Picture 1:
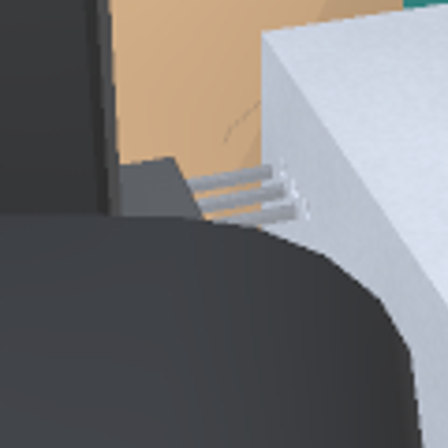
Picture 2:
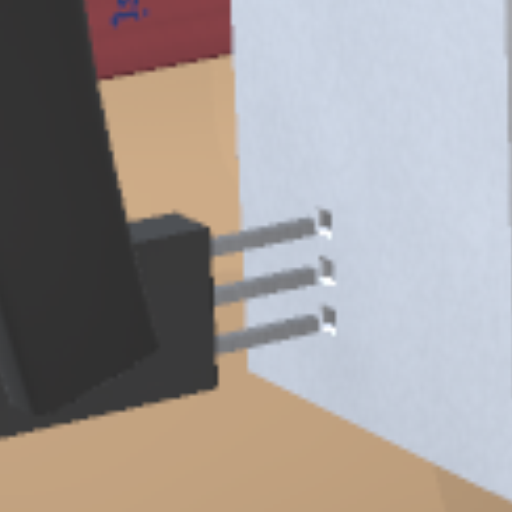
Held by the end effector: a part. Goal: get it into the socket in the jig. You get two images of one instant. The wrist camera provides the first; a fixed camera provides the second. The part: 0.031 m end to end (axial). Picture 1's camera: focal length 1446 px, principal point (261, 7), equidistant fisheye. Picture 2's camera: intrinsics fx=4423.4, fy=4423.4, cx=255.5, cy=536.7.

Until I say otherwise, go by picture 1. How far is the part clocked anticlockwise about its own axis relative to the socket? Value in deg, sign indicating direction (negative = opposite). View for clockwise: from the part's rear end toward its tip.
0
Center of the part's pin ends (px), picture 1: (283, 191)
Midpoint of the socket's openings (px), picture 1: (294, 188)
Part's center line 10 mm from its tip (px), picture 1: (181, 209)
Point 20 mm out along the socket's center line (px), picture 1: (89, 225)
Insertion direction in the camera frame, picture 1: [0.95, -0.14, 0.28]
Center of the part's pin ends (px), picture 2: (313, 274)
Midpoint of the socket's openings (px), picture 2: (326, 270)
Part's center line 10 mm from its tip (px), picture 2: (188, 302)
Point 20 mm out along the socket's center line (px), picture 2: (73, 327)
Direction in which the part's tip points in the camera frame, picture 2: [0.86, -0.22, 0.47]
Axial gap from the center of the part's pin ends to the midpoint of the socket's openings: 1.1 mm
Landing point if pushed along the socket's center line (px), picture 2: (327, 271)
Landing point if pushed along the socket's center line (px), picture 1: (294, 188)
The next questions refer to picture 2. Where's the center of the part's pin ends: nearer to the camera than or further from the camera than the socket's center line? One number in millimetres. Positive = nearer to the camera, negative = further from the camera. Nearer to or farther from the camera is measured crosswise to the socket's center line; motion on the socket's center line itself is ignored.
0.0
